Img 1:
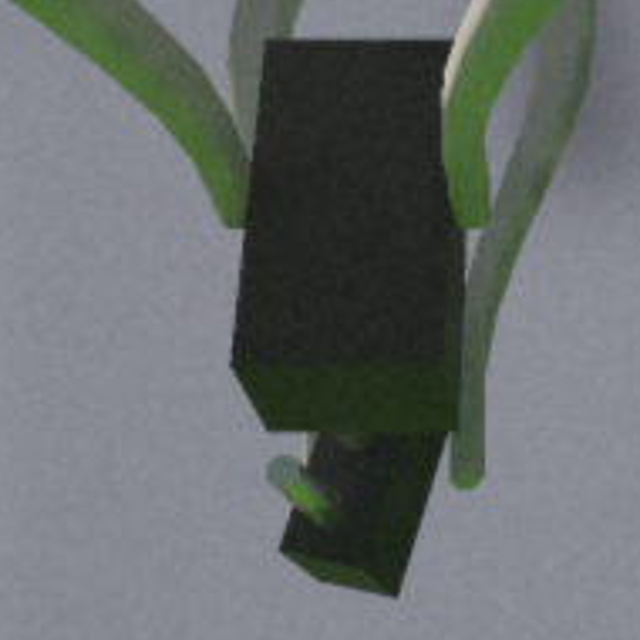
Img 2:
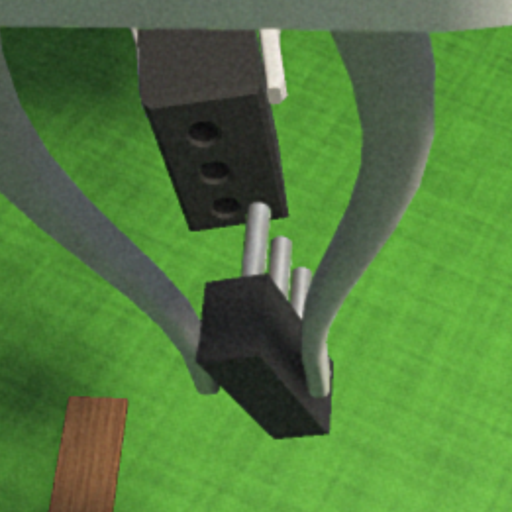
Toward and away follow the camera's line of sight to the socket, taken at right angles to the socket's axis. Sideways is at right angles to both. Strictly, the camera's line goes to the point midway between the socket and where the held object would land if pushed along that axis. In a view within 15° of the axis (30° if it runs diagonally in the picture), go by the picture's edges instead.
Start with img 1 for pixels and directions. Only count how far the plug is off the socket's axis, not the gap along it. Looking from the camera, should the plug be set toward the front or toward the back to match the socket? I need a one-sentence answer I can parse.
It should be set toward the back.

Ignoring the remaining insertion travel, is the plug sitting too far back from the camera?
No.

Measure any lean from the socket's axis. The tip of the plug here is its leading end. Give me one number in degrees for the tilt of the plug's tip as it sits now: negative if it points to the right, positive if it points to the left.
+10°

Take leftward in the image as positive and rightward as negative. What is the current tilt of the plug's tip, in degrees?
10°

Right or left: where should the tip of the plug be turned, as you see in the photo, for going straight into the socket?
right

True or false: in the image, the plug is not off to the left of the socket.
False

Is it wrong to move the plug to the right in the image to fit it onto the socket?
No

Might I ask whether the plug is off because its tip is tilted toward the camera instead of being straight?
No
